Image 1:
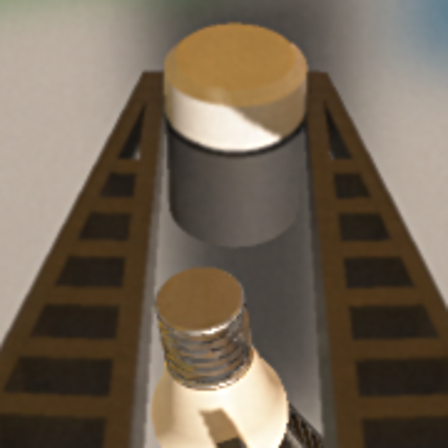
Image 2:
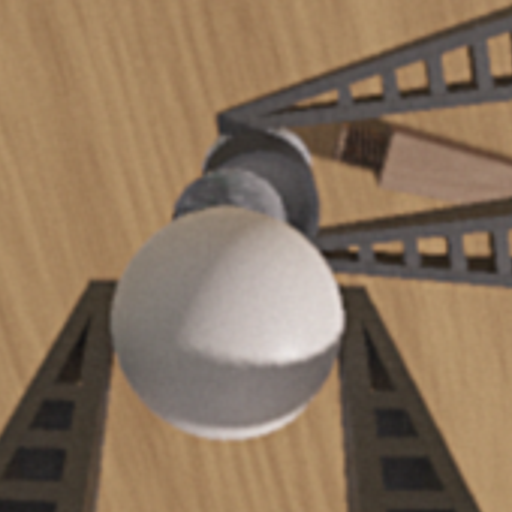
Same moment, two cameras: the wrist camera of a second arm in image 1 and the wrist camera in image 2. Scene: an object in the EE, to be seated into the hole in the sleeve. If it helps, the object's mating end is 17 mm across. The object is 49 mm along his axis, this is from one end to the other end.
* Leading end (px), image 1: (199, 297)
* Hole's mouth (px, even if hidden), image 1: (233, 204)
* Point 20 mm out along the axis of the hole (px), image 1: (232, 290)
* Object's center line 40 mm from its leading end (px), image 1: (221, 425)
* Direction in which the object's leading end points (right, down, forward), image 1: [-0.10, -0.84, -0.53]
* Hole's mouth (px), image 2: (259, 211)
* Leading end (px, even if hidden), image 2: (227, 220)
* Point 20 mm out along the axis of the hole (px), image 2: (261, 243)
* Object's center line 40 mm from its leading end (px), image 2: (226, 341)
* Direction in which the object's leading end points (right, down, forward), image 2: [0.02, -0.37, 0.93]
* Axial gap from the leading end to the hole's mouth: 26.3 mm
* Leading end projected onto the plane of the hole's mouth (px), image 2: (229, 180)
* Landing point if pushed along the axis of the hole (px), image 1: (197, 187)
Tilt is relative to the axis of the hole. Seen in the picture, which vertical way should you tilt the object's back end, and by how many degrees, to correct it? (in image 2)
Up, 6.2°
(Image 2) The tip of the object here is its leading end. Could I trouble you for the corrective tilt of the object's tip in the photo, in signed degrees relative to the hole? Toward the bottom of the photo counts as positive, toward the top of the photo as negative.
+6.2°
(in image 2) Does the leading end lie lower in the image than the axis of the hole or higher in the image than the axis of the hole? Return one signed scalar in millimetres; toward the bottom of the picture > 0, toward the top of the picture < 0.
-5.2
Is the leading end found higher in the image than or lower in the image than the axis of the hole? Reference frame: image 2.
Higher
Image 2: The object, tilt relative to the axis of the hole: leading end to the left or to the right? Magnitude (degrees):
Left, 0.2 degrees
